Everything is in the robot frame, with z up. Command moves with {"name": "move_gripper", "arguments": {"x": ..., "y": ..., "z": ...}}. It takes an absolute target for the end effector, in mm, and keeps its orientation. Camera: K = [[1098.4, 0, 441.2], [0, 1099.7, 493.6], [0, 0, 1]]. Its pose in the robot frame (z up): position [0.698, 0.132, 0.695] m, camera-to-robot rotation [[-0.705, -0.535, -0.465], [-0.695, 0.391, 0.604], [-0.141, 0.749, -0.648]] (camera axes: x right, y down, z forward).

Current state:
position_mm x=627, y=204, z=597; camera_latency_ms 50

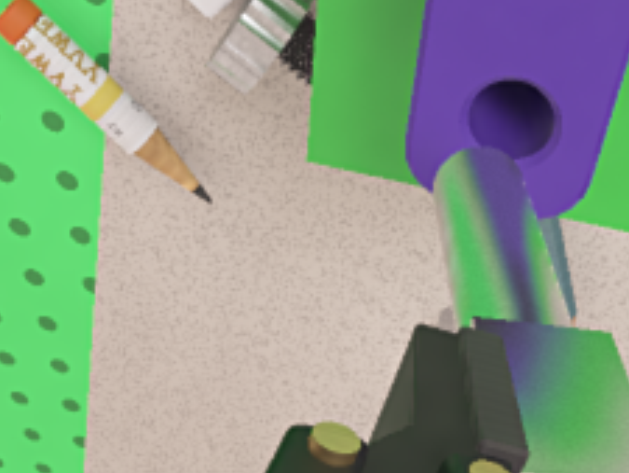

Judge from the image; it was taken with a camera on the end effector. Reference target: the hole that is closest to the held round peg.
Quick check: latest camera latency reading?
50 ms
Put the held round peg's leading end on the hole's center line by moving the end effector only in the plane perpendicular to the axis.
{"name": "move_gripper", "arguments": {"x": 623, "y": 204, "z": 597}}
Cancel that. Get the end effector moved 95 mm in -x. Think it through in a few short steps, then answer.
Now at x=627, y=204, z=597
Move by x=-95, y=0, z=0
x: 627 - 95 = 532
y: 204 + 0 = 204
z: 597 + 0 = 597
So: {"name": "move_gripper", "arguments": {"x": 532, "y": 204, "z": 597}}
